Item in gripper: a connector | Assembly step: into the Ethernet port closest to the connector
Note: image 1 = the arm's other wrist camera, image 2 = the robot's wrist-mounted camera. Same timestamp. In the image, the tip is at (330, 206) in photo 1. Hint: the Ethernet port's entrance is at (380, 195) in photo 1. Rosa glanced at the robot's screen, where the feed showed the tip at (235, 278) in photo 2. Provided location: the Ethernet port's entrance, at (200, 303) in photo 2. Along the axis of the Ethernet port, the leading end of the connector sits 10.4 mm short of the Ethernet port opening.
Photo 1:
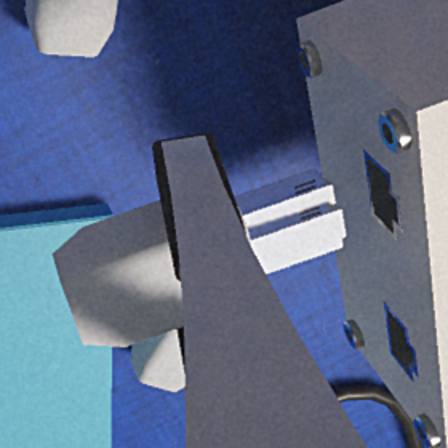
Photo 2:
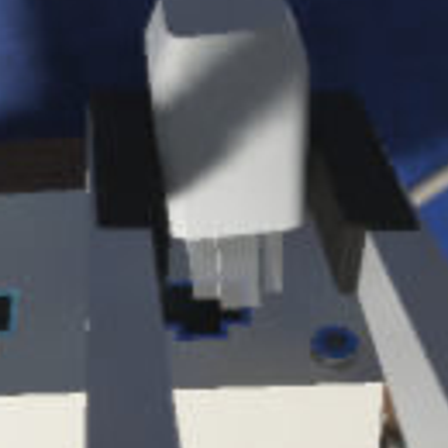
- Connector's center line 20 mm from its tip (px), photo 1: (210, 248)
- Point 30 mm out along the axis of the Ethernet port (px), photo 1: (210, 258)
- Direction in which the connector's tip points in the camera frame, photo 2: [0.14, 0.76, 0.63]
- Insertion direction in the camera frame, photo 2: [0.16, 0.75, 0.64]
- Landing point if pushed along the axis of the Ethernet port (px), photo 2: (238, 327)
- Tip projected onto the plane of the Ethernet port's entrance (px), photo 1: (391, 183)
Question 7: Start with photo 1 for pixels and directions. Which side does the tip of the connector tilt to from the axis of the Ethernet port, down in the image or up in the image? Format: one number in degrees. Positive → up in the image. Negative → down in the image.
-1.1
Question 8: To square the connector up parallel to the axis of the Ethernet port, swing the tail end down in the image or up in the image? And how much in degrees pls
1.1° down
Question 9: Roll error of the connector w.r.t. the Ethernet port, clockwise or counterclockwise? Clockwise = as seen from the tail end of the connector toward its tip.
Counterclockwise
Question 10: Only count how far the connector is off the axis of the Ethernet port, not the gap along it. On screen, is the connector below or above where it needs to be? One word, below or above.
above
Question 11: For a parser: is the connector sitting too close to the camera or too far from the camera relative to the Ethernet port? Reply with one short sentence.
It is too close to the camera.
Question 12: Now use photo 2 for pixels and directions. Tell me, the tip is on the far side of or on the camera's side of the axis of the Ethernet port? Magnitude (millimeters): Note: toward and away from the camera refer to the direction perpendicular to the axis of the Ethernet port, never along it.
5 mm to the camera's side
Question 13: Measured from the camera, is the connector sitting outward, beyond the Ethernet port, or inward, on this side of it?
Inward
